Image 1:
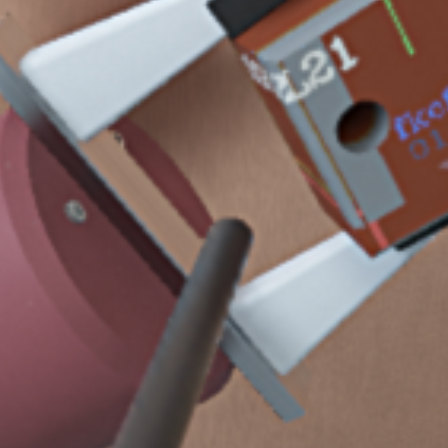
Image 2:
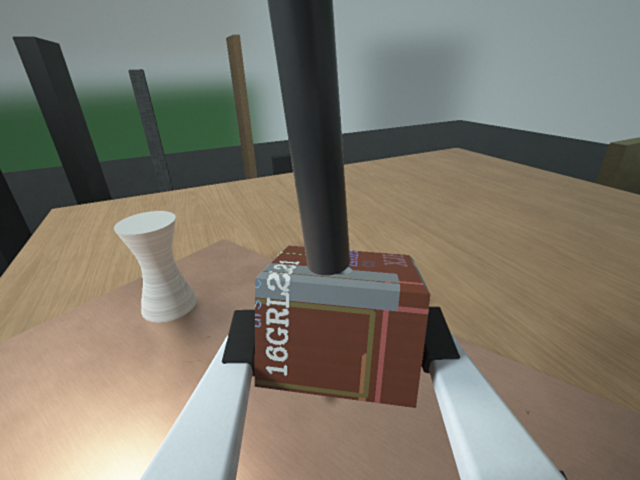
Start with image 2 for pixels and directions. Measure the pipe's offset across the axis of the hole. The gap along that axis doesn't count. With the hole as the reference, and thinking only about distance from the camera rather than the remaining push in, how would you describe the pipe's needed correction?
Further from the camera

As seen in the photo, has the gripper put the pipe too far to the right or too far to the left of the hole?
It has put it too far to the left.

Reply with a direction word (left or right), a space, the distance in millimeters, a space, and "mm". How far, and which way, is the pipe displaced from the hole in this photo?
left 1.4 mm

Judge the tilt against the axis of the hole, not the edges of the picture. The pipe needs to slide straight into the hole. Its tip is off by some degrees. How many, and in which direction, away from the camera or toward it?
20 degrees, away from the camera.

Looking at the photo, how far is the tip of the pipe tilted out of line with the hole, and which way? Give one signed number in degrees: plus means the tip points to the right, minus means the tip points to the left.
7°

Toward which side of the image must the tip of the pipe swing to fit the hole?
Left
